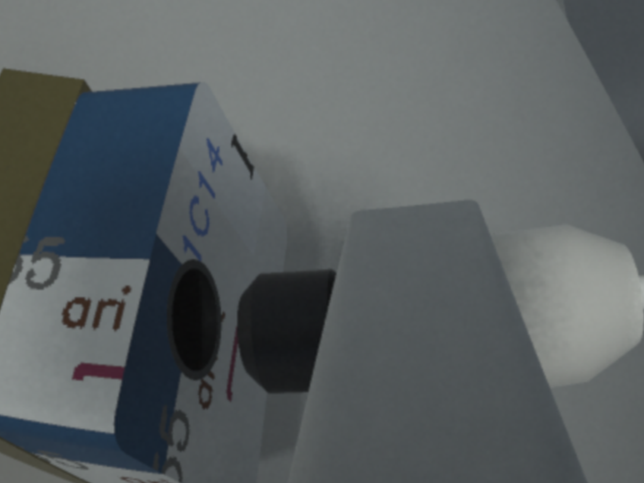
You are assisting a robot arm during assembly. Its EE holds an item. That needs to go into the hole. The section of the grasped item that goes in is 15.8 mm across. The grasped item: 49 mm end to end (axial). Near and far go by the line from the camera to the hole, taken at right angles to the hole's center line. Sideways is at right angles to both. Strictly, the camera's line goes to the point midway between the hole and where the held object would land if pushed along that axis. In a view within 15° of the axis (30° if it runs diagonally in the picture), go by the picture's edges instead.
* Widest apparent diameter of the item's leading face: 84 px
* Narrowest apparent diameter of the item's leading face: 21 px
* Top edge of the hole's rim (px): (195, 268)
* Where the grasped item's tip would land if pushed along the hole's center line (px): (142, 330)
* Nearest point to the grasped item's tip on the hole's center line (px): (290, 321)
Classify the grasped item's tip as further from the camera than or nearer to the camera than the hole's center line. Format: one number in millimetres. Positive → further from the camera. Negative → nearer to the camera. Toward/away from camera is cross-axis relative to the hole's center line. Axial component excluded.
-17
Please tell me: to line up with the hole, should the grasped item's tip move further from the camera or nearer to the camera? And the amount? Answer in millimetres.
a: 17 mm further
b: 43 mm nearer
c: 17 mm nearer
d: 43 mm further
a
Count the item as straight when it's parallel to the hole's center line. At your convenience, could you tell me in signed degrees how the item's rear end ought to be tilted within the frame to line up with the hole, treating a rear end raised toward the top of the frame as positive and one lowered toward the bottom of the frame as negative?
-3°
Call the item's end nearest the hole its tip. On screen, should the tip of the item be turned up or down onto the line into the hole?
up
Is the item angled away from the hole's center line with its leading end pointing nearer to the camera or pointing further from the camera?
Nearer
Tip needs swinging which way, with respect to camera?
Away from the camera.
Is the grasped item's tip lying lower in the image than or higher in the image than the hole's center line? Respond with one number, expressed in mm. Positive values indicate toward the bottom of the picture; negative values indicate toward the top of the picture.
2
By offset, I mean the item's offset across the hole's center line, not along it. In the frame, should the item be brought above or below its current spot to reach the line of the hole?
Above
